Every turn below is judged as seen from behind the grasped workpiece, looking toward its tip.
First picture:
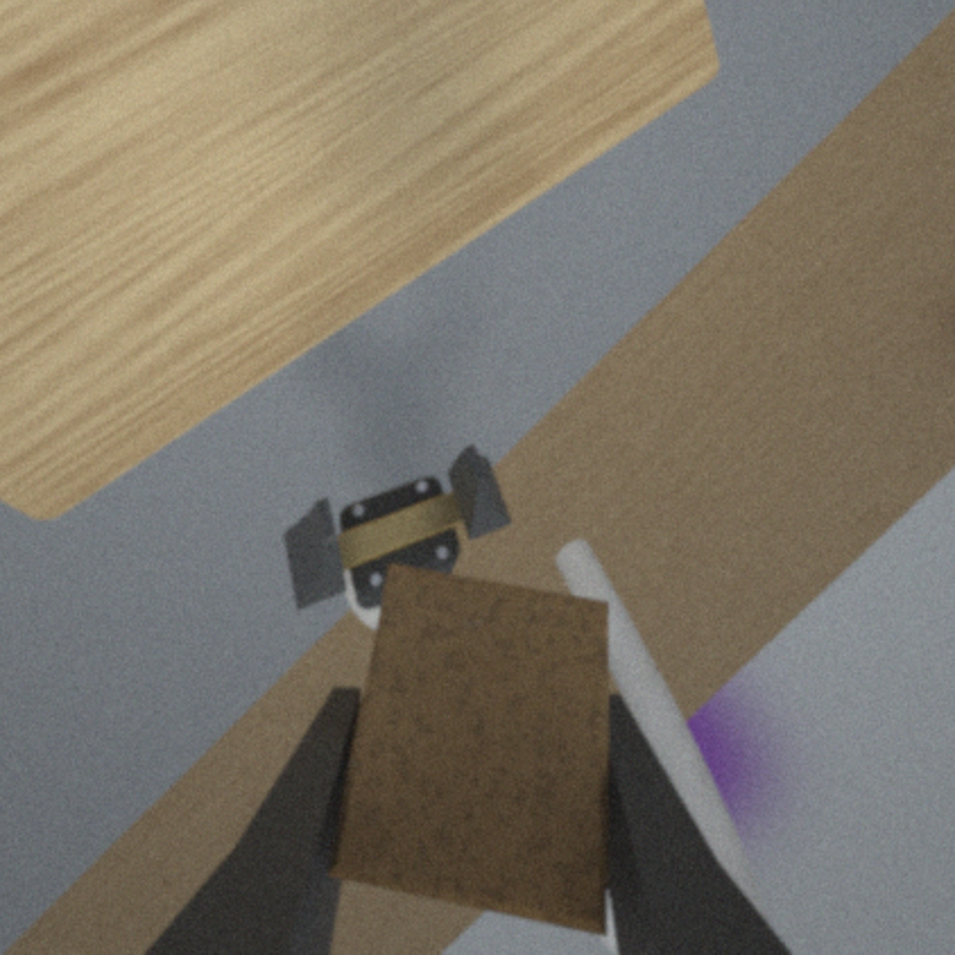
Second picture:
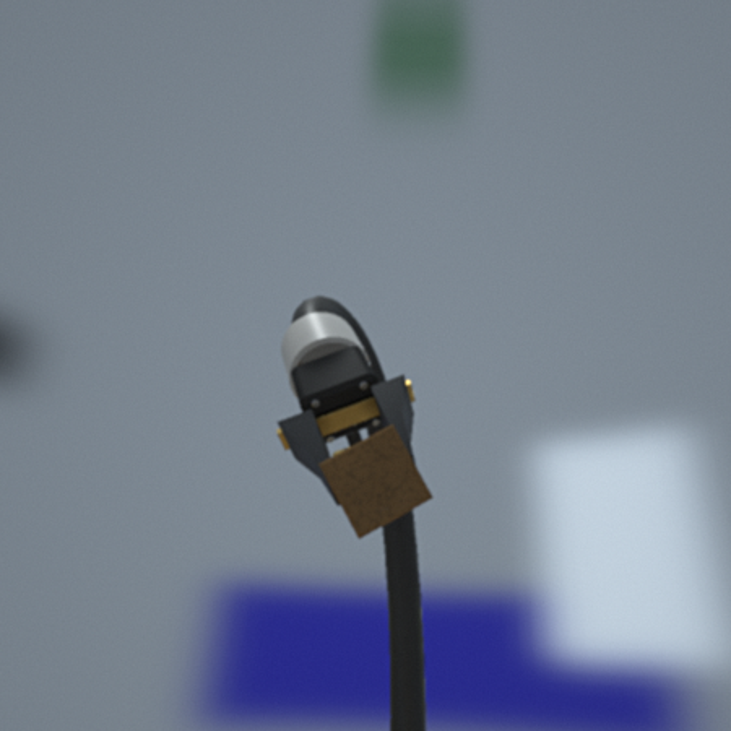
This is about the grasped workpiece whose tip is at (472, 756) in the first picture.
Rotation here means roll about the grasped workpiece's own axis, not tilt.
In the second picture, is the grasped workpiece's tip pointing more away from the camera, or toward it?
toward

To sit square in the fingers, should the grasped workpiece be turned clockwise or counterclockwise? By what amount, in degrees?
7.2° counterclockwise
